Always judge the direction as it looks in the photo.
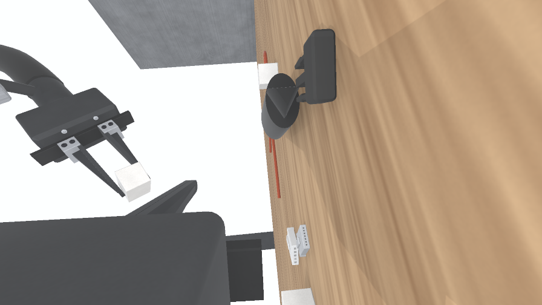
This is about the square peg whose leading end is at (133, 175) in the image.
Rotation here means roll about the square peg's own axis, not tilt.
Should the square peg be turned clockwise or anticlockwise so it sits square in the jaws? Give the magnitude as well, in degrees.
anticlockwise, 8°
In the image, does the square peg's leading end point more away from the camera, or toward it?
toward
